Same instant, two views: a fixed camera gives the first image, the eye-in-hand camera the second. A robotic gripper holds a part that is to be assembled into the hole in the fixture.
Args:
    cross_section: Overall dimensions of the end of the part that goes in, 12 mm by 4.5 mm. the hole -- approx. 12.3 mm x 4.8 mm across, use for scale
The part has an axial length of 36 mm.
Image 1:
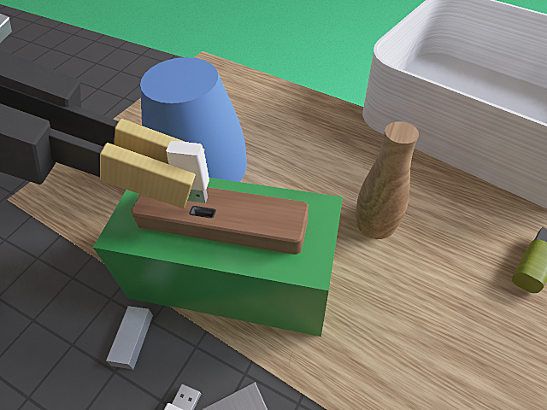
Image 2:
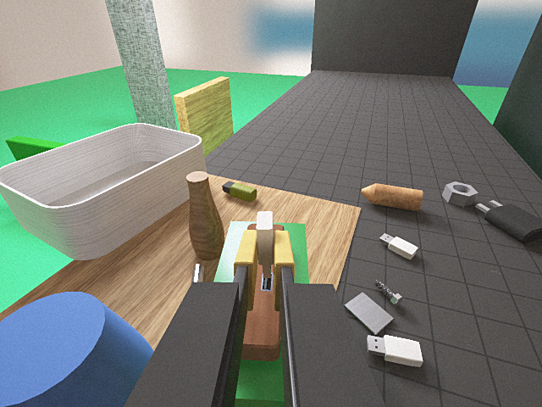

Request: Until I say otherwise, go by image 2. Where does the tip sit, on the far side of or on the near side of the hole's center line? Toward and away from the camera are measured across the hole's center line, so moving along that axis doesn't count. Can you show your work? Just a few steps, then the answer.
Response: Image 2: tip at (267, 270), hole at (267, 281)
Image 1: tip at (195, 198), hole at (202, 211)
Let g be the gap along the axis, d the offset away from image 2's camera, and s the offset to the right in image 2
s ≈ 0.1 mm
In image 2 it looks 6.1 mm out along the axis: 0.65 g + 0.76 d = 6.1
In image 1 it looks 7.7 mm out along the axis: 0.63 g - 0.33 d - 0.7 s = 7.7
Solving: g = 11.4 mm, d = -1.7 mm
So: Near side
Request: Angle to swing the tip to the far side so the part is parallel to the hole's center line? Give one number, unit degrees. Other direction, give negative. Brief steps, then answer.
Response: Tip at (267, 270)
30 mm back along its center line: (265, 229)
If it were straight, that would be at (266, 230)
The difference has a component of 0.9 px to the far side
At about 1.23 px/mm, that's 0.9 / 1.23 = 0.7 mm
Its back end leans asin(0.7 / 30) = 1° that way, so its tip points to the near side
So: +1
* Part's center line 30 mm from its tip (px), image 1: (186, 157)
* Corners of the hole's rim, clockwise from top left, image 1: (193, 206), (214, 210), (211, 217), (190, 213)
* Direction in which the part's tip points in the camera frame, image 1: [0.01, 0.63, 0.77]
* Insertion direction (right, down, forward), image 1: [0.03, 0.62, 0.78]
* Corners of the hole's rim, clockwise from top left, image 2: (264, 273), (271, 273), (270, 289), (262, 289)
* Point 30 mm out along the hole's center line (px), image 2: (266, 244)
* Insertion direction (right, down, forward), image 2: [0.01, 0.83, 0.56]
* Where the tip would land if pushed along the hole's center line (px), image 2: (267, 283)
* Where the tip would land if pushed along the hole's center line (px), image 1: (199, 211)
